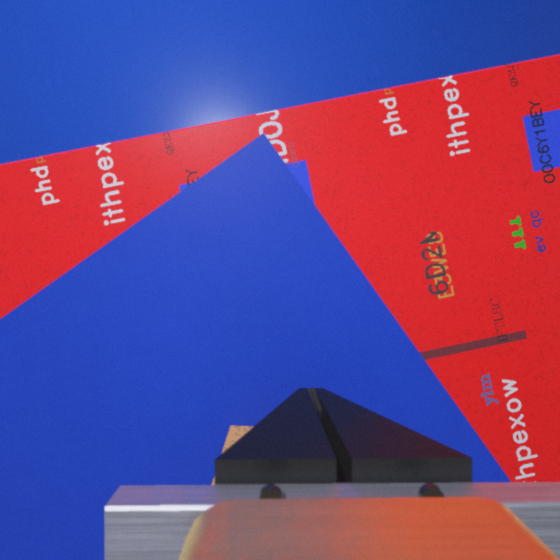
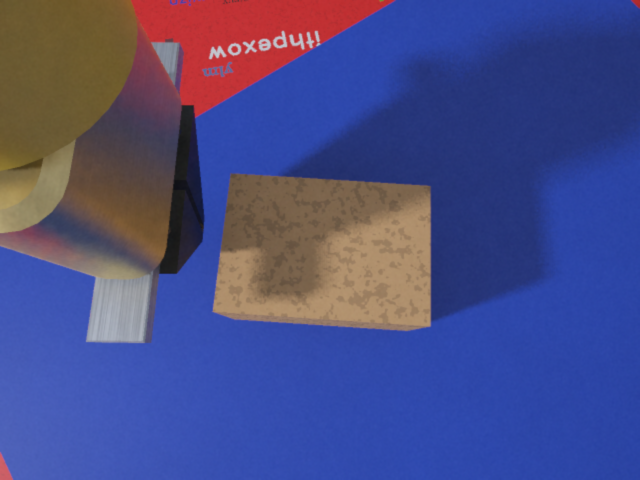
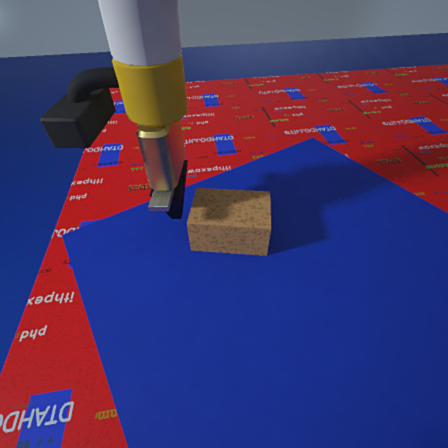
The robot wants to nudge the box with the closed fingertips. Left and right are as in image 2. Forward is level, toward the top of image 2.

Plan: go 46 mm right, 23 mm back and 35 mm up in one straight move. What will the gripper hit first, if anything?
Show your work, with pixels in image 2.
Path of the gripper's tip: (192, 229) to (284, 263)
Height above the table: 12 mm to 47 mm
After 18 mm, a finger hits the box at (220, 260).
Answer: The box
